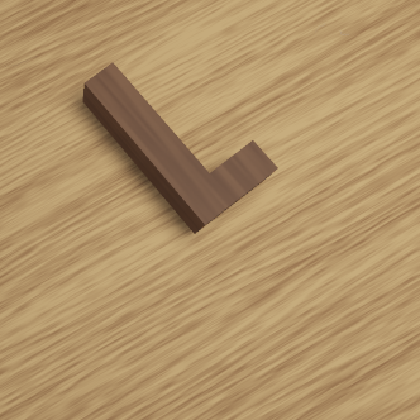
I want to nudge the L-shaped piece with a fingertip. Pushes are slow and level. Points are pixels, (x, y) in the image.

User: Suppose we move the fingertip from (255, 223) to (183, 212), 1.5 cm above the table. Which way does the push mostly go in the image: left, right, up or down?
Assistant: left

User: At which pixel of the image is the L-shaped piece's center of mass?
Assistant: (172, 155)

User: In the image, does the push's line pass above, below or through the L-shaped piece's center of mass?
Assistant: Below it

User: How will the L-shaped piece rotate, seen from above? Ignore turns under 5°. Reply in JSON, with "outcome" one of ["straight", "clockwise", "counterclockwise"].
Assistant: {"outcome": "clockwise"}
